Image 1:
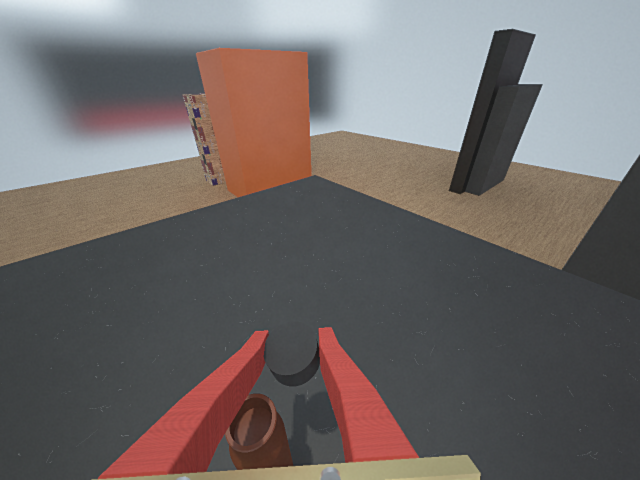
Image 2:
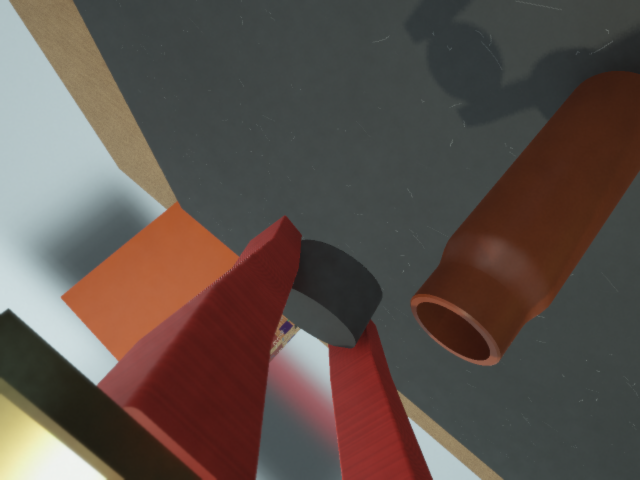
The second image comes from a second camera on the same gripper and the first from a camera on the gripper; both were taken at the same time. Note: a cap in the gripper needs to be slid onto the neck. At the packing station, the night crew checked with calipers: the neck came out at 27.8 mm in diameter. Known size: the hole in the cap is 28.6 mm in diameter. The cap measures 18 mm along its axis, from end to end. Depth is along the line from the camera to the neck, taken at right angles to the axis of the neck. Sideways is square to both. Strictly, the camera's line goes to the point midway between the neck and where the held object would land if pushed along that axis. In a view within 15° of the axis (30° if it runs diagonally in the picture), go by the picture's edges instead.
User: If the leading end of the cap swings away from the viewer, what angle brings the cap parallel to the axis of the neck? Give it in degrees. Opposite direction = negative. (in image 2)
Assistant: -2.7
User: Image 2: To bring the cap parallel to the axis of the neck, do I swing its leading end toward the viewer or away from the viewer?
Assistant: toward
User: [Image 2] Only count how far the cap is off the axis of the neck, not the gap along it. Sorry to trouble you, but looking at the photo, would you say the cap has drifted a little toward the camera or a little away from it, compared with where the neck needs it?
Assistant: away
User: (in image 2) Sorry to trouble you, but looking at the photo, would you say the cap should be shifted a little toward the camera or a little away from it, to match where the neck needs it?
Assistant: toward
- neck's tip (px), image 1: (251, 419)
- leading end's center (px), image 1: (295, 358)
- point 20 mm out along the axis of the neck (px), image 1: (244, 402)
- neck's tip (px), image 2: (451, 331)
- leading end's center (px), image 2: (337, 273)
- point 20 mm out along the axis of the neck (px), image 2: (408, 388)
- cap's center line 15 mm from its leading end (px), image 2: (312, 310)
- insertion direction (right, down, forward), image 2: [0.66, -0.67, 0.35]
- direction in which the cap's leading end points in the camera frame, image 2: [0.52, -0.74, 0.42]
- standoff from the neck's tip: 2.9 mm
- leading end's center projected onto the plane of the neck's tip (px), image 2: (342, 267)
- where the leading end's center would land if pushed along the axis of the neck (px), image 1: (296, 361)
